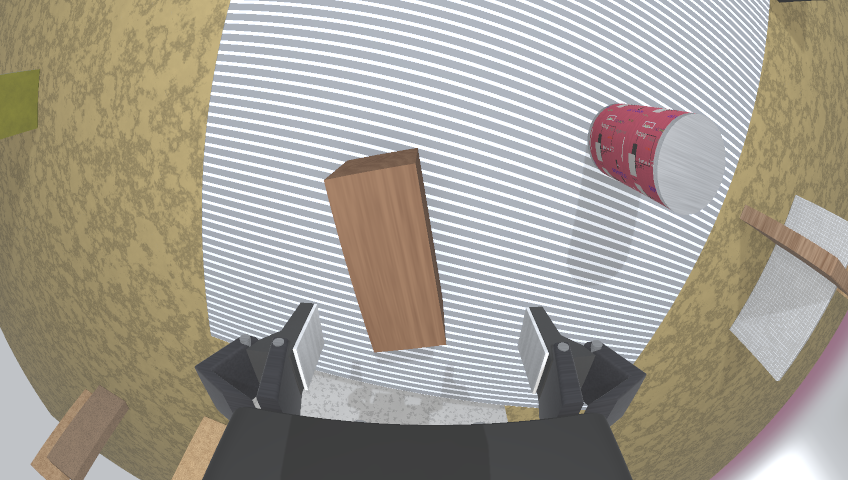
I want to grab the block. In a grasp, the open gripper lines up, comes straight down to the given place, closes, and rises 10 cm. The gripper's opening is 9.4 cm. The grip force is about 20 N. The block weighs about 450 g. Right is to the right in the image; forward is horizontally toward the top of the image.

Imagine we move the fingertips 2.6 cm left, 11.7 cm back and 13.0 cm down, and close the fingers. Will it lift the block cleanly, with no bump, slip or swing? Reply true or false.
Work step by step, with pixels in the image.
Open fingertips: (349, 334) and (445, 337)
Their height above the table: 4.3 cm
Way in: clear.
The fingers overlap it by 3.2 cm from their tips.
They meet a corner or a slope.
That's too steep for friction to hold.
Answer: false

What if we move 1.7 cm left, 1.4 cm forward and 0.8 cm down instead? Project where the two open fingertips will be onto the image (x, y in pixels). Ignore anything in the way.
(288, 289) and (486, 295)

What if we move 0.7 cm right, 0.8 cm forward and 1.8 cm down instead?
(340, 290) and (528, 292)

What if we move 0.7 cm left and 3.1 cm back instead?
(318, 368) and (498, 373)

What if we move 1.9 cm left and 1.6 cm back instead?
(292, 346) and (479, 353)

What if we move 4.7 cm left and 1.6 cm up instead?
(222, 336) and (419, 353)

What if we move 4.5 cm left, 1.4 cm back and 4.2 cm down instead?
(274, 297) and (425, 304)

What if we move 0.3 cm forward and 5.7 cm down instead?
(345, 263) and (499, 265)

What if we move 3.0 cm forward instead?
(310, 268) and (531, 271)
